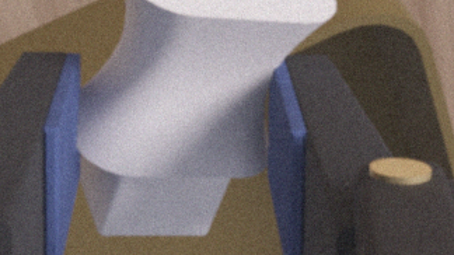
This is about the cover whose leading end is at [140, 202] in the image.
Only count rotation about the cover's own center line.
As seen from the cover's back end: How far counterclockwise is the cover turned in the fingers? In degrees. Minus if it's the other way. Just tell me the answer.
19
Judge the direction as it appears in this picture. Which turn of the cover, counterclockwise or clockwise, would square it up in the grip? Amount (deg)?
19° clockwise
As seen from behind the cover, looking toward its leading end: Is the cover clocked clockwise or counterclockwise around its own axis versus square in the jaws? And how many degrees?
19° counterclockwise
